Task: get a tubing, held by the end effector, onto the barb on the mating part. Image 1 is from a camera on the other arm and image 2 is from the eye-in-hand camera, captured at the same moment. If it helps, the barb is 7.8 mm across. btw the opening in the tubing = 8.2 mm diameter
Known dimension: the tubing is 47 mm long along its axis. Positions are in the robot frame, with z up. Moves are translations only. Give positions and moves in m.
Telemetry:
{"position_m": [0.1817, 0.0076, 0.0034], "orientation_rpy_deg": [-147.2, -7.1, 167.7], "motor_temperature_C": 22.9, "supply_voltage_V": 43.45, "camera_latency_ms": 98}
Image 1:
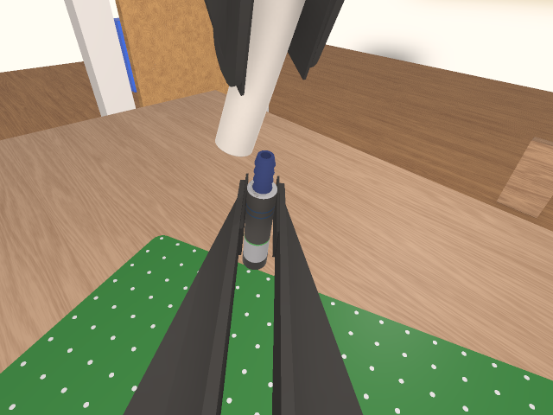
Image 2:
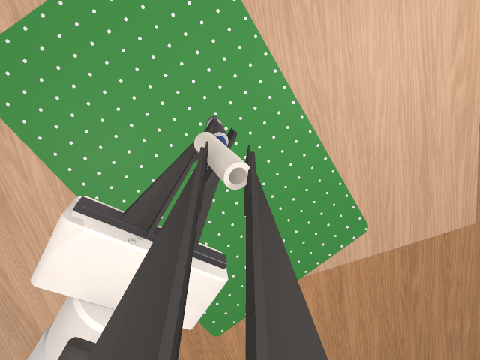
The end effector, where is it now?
[0.1817, 0.0076, 0.0034]
